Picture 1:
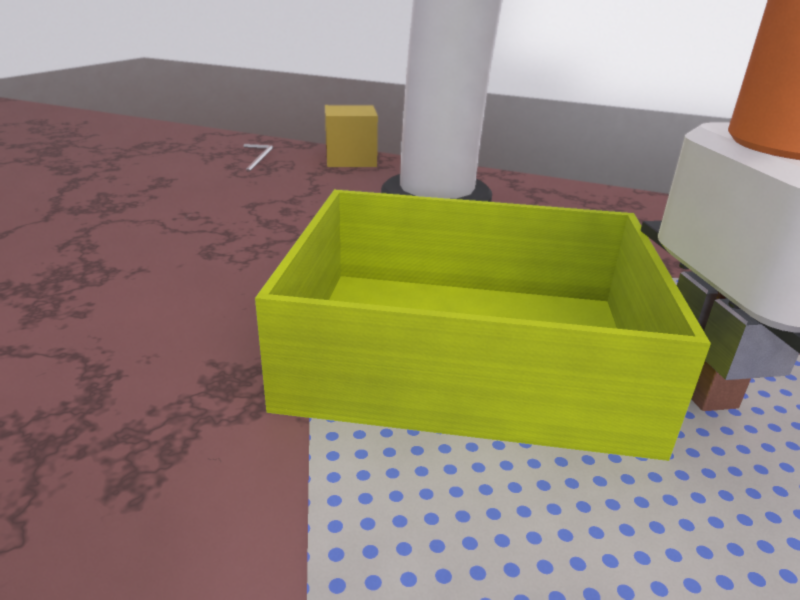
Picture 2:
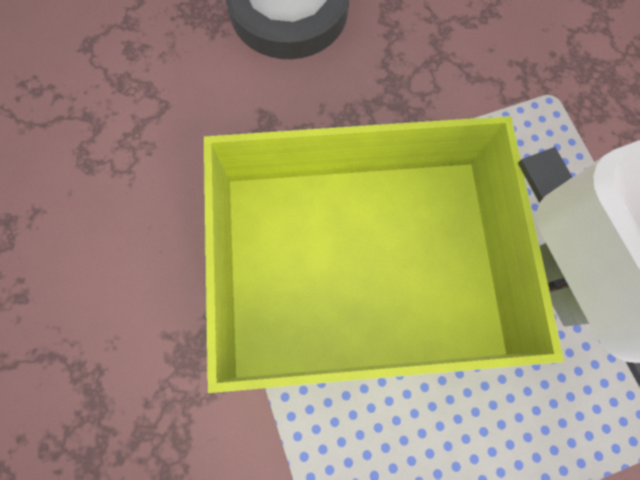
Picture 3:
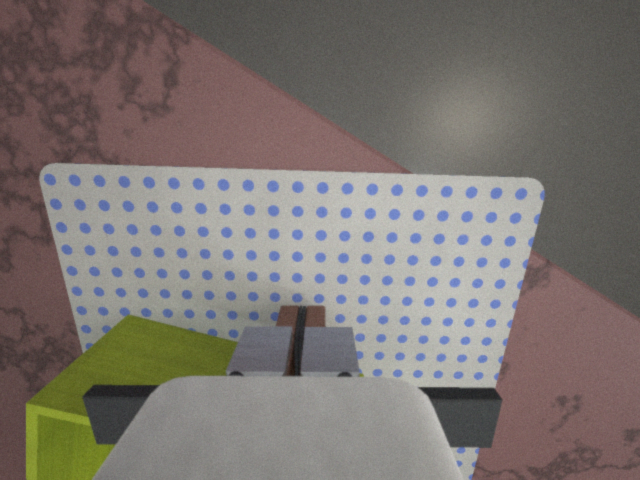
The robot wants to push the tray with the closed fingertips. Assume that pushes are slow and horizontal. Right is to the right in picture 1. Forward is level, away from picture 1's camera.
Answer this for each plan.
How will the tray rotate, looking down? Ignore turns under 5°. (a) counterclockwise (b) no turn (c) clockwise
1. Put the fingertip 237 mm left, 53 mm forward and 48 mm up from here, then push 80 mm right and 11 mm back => b
